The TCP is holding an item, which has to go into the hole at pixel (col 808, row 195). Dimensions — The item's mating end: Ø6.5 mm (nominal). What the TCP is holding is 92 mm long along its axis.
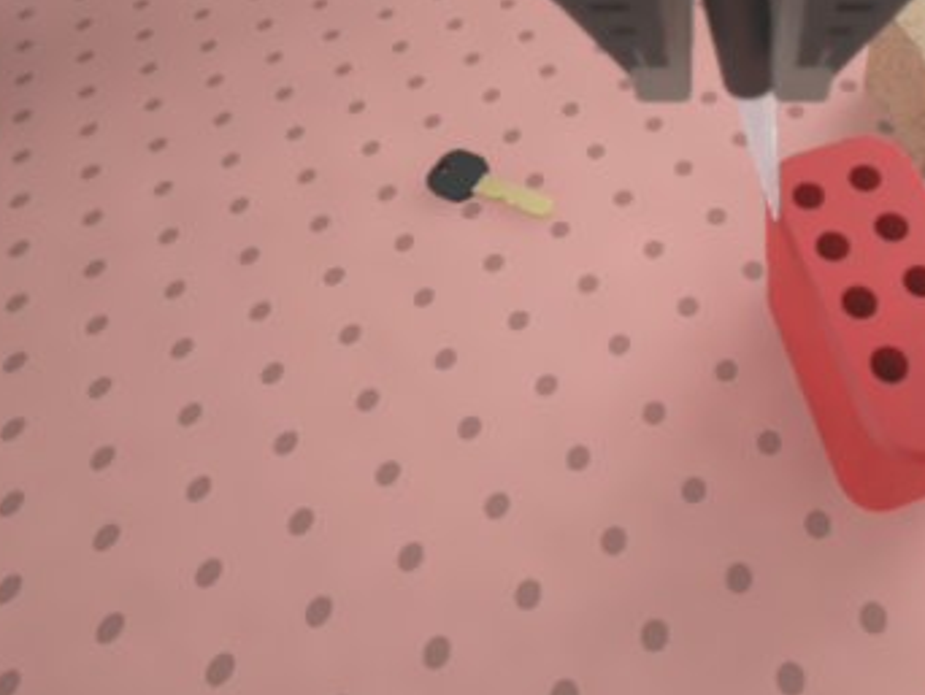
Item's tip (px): (776, 217)
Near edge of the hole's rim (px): (808, 209)
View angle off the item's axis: 23°
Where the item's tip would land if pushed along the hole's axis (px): (776, 223)
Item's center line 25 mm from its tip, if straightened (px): (776, 147)

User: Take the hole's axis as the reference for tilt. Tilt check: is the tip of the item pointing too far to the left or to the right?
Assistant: right

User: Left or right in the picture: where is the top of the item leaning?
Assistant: Left

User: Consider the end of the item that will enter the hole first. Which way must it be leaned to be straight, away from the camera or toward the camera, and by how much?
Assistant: Toward the camera, 8°

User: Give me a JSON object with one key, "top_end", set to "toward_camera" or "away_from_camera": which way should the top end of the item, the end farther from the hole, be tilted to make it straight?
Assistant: {"top_end": "away_from_camera"}

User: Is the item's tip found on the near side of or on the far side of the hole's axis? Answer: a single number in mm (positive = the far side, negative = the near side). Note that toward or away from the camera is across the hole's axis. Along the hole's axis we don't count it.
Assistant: -7.5

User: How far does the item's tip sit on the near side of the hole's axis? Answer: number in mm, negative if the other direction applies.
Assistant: 7.5
